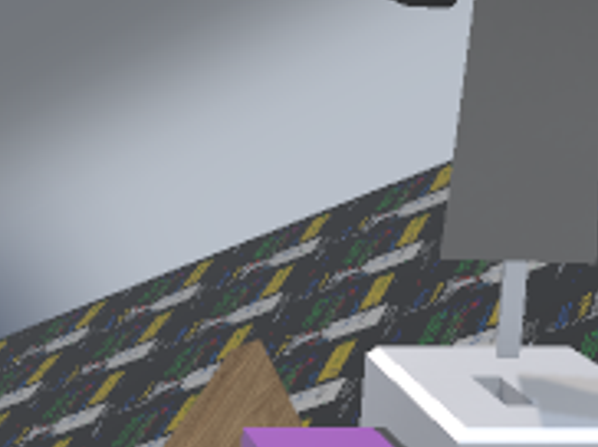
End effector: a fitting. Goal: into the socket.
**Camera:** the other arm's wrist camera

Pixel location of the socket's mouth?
[502, 390]
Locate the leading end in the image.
[507, 350]
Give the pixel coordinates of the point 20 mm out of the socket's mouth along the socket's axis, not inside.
[528, 154]
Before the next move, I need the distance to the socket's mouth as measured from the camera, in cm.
15.8 cm
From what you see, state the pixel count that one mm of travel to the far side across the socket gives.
2.7
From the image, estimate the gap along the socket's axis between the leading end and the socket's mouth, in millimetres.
2.8
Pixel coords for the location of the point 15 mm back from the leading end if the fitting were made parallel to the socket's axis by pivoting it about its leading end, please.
[525, 176]
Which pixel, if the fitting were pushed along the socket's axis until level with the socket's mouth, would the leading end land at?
[503, 381]
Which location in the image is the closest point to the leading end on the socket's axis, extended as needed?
[506, 358]
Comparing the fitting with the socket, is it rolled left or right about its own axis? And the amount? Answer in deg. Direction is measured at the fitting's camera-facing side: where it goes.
17 degrees left
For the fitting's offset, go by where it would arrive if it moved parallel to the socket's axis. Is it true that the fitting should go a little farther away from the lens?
No
